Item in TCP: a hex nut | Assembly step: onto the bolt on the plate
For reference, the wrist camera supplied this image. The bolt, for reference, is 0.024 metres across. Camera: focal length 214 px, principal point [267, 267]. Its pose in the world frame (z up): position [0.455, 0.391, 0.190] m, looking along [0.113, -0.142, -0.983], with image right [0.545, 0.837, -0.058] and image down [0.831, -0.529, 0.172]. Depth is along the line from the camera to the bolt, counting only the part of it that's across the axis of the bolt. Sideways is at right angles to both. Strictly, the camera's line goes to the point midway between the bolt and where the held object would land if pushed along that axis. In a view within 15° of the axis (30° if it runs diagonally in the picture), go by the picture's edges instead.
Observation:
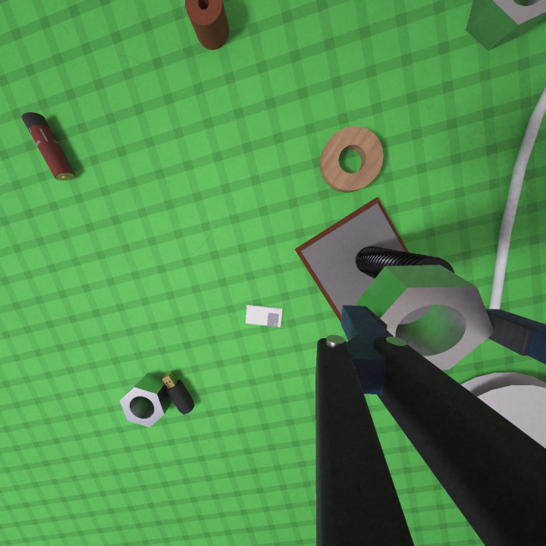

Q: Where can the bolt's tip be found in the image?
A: [431, 280]
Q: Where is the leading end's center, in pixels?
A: [404, 303]
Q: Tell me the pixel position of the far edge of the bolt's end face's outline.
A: [451, 289]
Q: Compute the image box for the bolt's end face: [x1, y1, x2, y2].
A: [408, 259, 454, 301]
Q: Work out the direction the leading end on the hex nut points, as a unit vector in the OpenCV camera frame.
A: [0.11, -0.39, 0.91]
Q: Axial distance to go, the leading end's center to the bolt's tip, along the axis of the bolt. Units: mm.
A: 8.2 mm
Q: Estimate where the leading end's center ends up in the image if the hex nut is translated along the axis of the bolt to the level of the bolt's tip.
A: [394, 297]
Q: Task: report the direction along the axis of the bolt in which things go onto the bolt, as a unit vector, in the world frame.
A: [0.00, 0.00, -1.00]
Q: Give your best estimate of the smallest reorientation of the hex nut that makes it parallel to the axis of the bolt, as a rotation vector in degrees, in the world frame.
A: [-10, -9, 0]
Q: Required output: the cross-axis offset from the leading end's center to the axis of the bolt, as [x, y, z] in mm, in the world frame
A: [1.6, 19.0, 0.0]
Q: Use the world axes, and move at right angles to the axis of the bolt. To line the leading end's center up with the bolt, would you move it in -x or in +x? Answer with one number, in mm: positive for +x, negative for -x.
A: 1.6
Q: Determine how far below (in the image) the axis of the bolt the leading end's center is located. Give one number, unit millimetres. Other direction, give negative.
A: 15.0
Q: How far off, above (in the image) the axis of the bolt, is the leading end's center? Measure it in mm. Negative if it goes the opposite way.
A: -15.0
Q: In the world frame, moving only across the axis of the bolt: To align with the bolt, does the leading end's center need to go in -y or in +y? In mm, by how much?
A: +y, 19.0 mm
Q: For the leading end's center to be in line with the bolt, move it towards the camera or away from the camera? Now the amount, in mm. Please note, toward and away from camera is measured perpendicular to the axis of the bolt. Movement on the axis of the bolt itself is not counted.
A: away, 11.7 mm
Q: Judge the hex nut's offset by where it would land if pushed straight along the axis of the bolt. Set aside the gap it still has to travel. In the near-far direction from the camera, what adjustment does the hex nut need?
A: Move it farther from the camera.
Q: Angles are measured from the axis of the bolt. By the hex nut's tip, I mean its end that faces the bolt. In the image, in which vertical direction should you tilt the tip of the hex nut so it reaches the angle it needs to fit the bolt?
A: Down
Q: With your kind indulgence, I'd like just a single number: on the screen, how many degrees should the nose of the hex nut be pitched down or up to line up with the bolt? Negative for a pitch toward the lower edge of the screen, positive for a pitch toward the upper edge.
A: -13.1°
